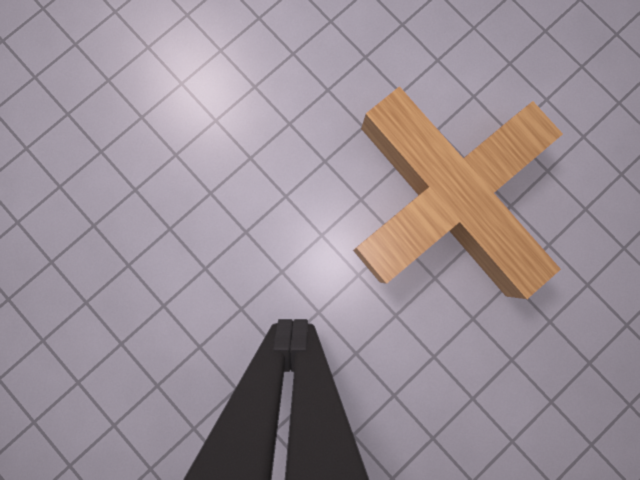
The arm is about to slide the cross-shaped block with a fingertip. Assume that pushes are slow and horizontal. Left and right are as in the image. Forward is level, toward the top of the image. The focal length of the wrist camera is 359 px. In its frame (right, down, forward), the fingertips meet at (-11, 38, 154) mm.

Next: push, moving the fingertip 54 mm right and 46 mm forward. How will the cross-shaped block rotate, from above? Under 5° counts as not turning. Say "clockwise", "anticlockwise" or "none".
none

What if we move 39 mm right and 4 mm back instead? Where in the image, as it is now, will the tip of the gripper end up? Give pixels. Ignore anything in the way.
(384, 339)
